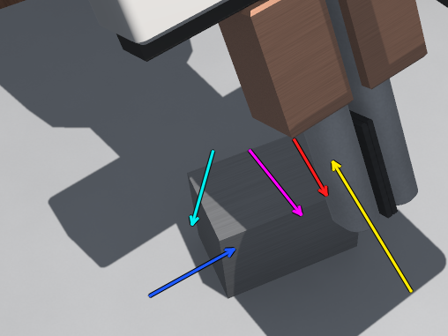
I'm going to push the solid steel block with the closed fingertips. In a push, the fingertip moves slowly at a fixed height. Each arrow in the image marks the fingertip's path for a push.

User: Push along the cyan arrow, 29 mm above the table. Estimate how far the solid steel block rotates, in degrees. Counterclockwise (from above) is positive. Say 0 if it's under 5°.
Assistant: 30
